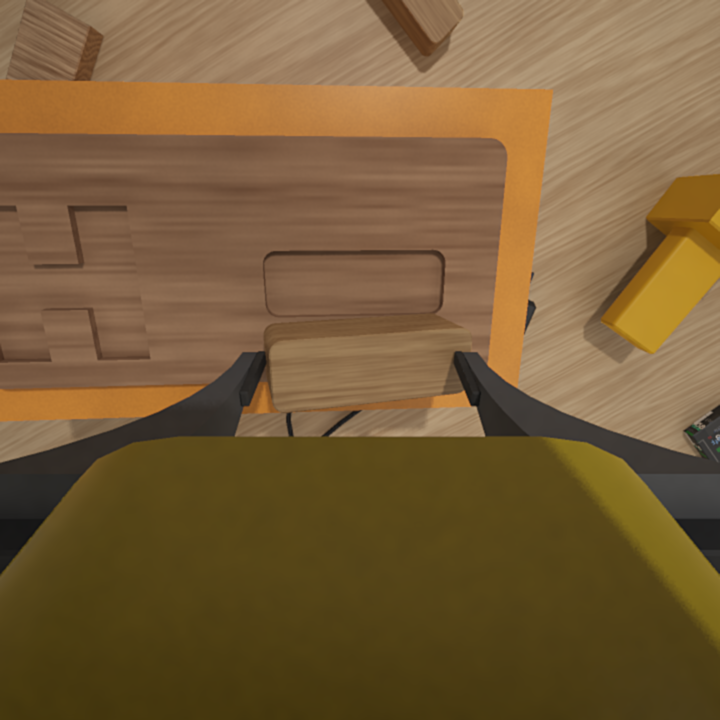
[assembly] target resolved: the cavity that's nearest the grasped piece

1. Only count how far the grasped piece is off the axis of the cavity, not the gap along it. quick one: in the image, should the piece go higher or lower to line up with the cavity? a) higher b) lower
a

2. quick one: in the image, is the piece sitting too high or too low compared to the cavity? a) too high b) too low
b

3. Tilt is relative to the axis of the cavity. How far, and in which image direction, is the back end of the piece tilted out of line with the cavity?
11° to the right
